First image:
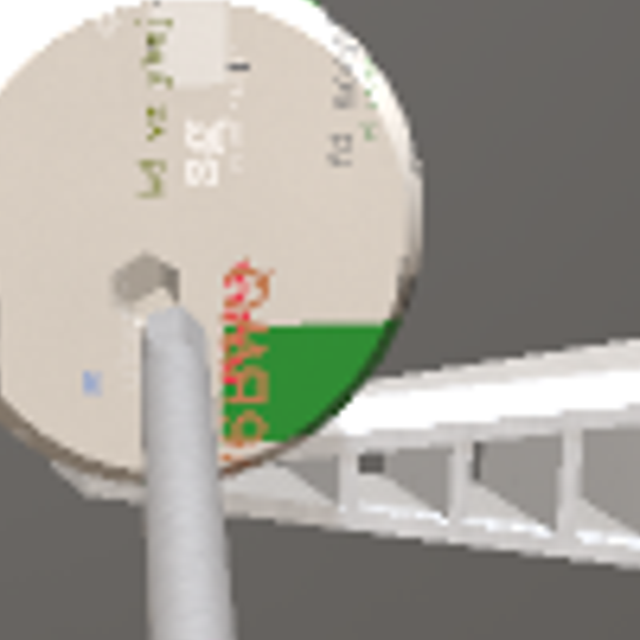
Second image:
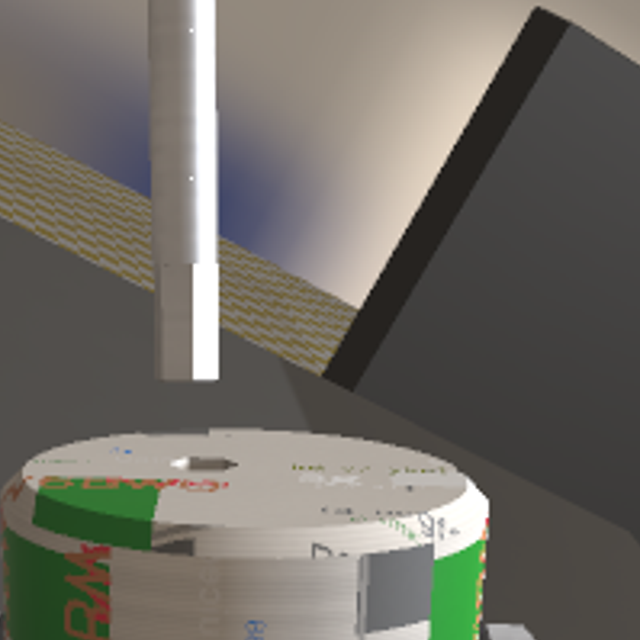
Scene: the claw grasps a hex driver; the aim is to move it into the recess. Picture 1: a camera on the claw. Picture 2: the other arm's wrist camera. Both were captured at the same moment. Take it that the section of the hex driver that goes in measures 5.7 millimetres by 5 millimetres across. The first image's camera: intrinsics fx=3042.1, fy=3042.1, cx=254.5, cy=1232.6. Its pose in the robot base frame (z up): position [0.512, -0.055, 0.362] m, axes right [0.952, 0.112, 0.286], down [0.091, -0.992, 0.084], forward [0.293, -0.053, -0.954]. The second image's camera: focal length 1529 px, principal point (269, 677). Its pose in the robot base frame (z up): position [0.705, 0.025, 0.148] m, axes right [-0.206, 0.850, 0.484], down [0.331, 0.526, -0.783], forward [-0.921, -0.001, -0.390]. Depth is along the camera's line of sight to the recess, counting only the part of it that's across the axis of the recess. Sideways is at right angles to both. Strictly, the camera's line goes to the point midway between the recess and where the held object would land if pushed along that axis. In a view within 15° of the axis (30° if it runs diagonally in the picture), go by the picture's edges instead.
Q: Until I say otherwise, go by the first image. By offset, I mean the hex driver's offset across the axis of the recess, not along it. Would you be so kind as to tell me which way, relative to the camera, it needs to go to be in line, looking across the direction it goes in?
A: Toward the camera
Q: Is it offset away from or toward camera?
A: Away
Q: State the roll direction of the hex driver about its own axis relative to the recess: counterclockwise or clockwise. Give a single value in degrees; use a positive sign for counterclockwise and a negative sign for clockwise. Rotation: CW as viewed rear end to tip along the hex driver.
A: -13
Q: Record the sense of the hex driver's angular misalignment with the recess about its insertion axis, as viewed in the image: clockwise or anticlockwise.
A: clockwise
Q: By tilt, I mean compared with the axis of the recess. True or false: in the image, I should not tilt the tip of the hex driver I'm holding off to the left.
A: False
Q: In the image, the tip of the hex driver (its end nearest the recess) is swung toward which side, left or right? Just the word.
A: right
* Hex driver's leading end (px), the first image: (172, 336)
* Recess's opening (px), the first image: (145, 290)
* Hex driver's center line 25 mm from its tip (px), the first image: (179, 443)
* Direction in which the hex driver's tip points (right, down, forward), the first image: [-0.04, -0.57, 0.82]
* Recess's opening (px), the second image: (204, 464)
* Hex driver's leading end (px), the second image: (186, 382)
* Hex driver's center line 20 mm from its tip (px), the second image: (183, 146)
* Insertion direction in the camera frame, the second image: [-0.03, 0.94, 0.34]
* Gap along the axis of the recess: 7.5 mm
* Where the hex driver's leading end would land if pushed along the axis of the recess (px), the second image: (185, 465)
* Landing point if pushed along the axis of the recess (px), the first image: (156, 310)
